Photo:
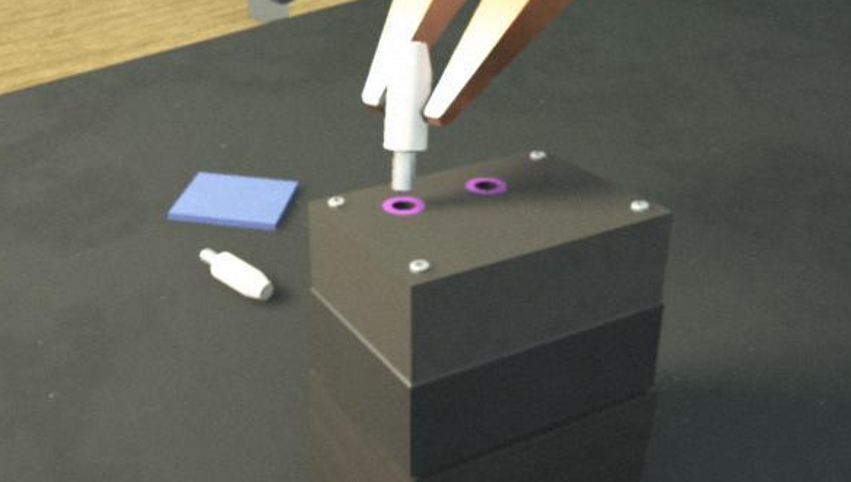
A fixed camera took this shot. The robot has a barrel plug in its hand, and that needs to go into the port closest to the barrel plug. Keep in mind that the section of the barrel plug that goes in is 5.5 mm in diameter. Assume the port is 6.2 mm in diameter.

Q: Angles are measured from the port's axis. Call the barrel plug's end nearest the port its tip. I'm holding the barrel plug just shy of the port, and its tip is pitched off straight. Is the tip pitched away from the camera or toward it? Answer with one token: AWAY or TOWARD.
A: TOWARD
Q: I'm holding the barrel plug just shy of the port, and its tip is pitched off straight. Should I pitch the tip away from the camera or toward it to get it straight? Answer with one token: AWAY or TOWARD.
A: AWAY
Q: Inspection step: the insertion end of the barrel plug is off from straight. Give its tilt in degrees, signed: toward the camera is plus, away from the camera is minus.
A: 13°
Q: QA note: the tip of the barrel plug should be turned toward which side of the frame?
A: Right
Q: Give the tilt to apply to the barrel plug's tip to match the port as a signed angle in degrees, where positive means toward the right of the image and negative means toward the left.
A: +4°
